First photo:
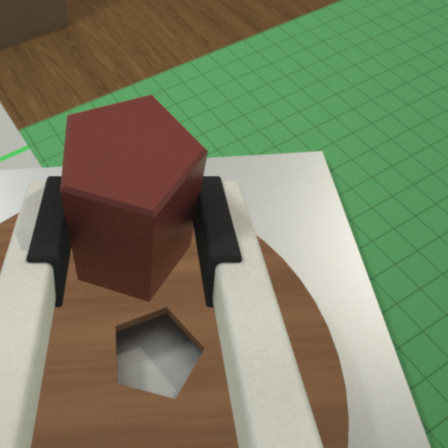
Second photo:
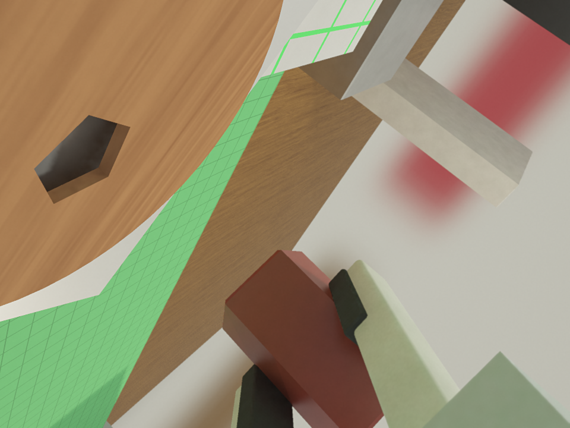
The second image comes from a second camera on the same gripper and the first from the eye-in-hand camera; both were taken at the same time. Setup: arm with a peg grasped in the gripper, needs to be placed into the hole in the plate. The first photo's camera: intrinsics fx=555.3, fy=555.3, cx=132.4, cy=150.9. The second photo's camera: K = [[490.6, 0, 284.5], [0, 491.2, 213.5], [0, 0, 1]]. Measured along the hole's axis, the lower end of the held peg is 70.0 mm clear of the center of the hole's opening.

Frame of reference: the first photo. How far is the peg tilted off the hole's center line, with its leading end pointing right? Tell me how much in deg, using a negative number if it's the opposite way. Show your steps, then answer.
Leading end at (129, 247)
30 mm back along its center line: (128, 194)
If it were straight, that would be at (124, 185)
The difference has a component of 4.1 px right
At about 3.88 px/mm, that's 4.1 / 3.88 = 1.1 mm
Its back end leans asin(1.1 / 30) = 2° that way, so its leading end points left
So: -2
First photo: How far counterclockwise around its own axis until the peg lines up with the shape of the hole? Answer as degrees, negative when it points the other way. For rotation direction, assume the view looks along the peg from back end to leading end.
3
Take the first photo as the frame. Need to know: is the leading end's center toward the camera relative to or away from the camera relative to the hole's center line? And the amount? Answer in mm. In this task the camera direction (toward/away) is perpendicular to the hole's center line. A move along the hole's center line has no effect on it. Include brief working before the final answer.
The first photo: leading end at (129, 247), hole at (155, 351)
The second photo: leading end at (258, 283), hole at (84, 159)
Let g be the gap along the axis, d the offset away from the first photo's camera, and s the offset to the right in the first photo
s ≈ -7.1 mm
In the first photo it looks 29.4 mm out along the axis: 0.37 g + 0.93 d + 0.04 s = 29.4
In the second photo it looks 60.2 mm out along the axis: 0.85 g + 0.49 d + 0.18 s = 60.2
Solving: g = 70.0 mm, d = 4.1 mm
So: Away, 4.1 mm
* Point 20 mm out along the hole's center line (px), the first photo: (155, 329)
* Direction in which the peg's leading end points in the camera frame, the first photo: [0.00, 0.59, 0.81]
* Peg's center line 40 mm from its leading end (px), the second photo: (354, 383)
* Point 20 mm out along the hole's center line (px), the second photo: (126, 197)
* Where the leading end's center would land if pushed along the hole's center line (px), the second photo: (103, 143)
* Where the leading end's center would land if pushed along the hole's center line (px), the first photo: (137, 342)
